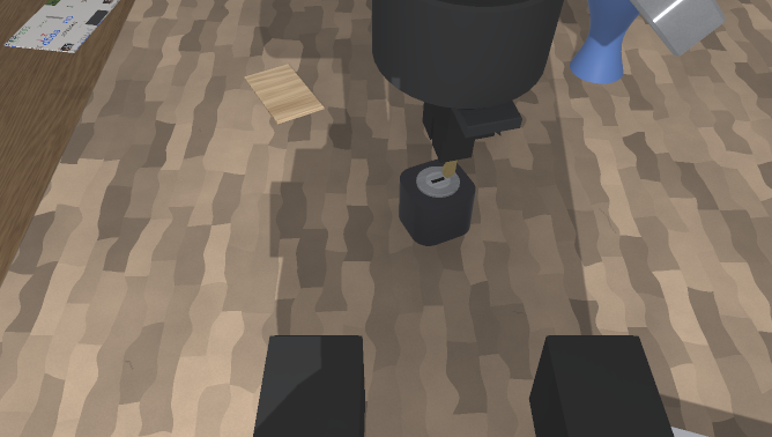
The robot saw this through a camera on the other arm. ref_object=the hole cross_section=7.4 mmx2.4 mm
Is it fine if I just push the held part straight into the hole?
Not yet. Tilt the held part's top 6° further from the camera, pivoting on its tip. Roll it 10° anticlockwise, as seen from its top. Move the held part 4.7 mm to the left and 3.2 mm nearer to the camera. Then push it straight in.
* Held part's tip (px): [447, 176]
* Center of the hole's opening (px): [438, 180]
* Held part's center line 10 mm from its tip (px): [449, 163]
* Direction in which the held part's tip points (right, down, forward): [-0.03, 0.57, 0.82]
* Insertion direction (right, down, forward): [-0.01, 0.65, 0.76]

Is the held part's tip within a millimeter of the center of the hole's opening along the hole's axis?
Yes
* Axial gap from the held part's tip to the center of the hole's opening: 0.3 mm
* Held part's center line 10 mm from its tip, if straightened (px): [449, 161]
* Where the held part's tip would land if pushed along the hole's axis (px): [447, 176]
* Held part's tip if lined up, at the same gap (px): [438, 179]
